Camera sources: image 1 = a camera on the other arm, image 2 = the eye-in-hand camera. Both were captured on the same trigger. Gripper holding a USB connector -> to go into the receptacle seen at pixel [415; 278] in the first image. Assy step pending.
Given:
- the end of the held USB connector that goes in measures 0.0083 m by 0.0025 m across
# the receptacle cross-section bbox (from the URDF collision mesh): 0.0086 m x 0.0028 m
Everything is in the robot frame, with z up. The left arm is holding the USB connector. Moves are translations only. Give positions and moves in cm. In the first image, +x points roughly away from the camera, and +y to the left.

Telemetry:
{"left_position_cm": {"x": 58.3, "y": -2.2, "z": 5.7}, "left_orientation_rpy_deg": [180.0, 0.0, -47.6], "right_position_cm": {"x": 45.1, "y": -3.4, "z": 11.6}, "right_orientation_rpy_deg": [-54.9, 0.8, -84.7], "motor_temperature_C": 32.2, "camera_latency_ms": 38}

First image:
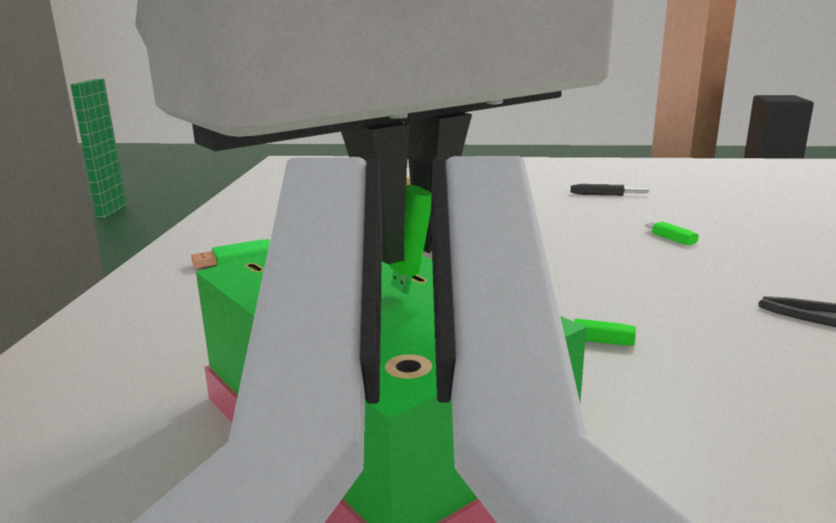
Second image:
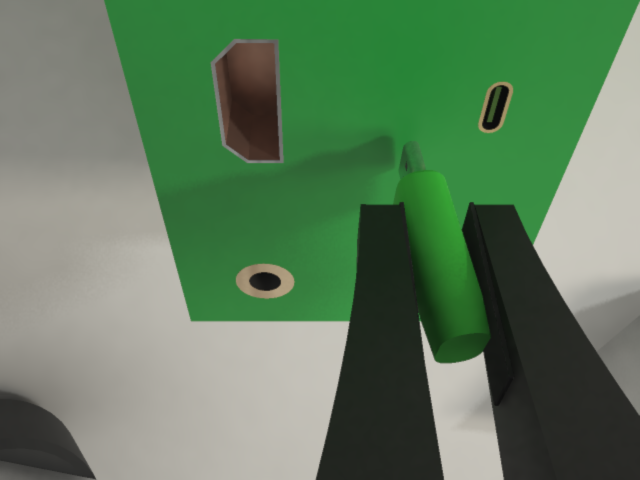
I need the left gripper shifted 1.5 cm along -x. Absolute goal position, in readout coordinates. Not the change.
{"x": 56.8, "y": -2.2, "z": 5.7}
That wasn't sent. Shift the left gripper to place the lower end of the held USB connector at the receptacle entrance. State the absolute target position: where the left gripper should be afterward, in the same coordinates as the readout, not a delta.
{"x": 59.8, "y": -2.6, "z": 5.5}
